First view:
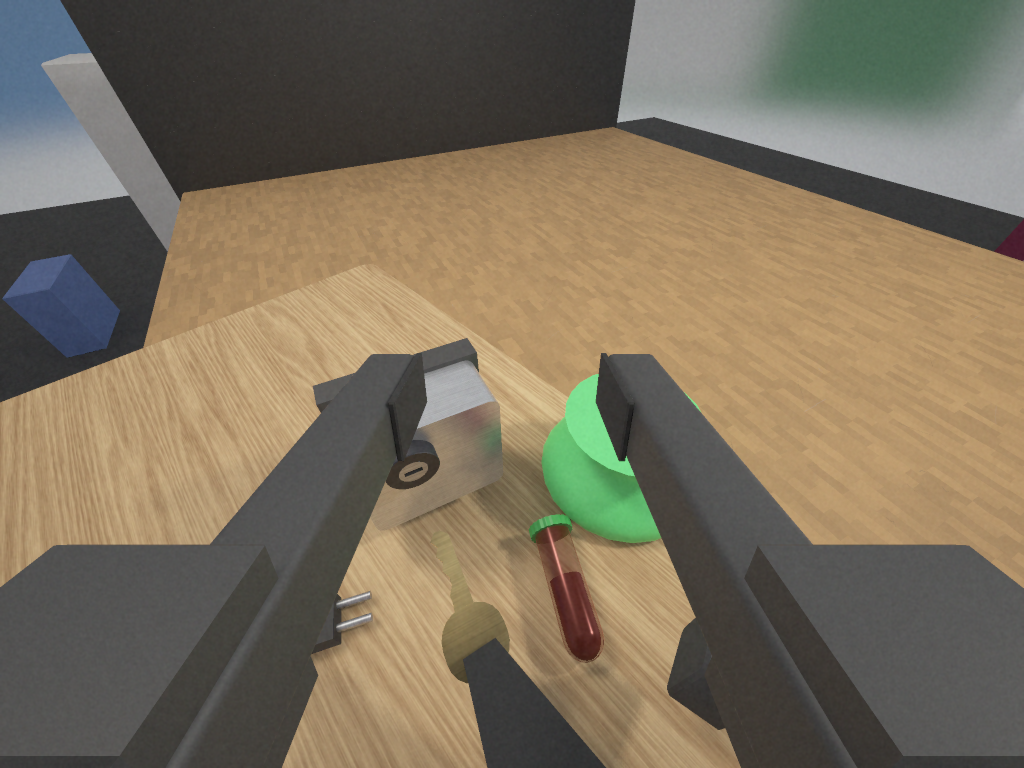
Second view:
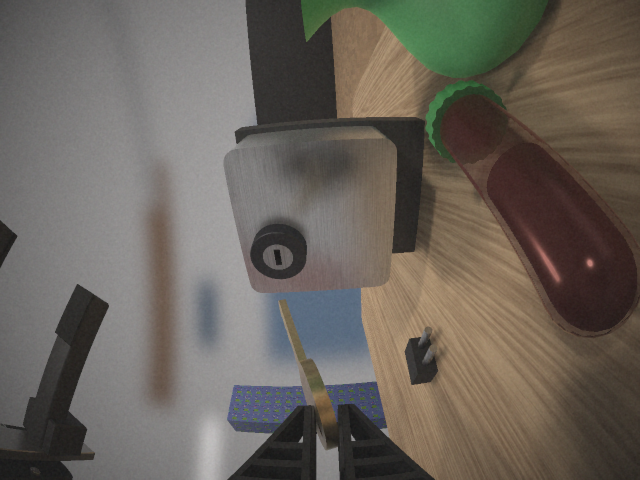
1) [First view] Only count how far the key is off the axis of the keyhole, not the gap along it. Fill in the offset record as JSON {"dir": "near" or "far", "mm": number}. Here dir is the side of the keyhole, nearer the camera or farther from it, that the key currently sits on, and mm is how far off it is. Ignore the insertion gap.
{"dir": "far", "mm": 5.1}
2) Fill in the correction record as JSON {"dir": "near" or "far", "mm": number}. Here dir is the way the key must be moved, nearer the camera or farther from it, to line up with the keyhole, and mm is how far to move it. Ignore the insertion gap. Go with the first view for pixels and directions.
{"dir": "near", "mm": 5.1}
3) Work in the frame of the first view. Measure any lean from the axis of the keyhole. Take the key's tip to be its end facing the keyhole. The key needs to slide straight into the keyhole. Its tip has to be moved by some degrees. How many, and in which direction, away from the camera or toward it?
17.3 degrees, away from the camera.
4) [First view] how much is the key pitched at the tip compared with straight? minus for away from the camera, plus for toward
+17.3°
